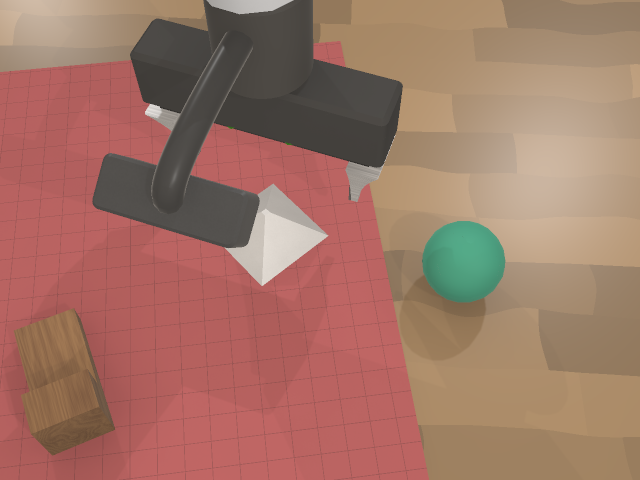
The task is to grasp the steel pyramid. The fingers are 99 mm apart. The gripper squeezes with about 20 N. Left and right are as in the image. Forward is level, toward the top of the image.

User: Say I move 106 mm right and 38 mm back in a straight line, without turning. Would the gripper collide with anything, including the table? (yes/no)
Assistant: yes
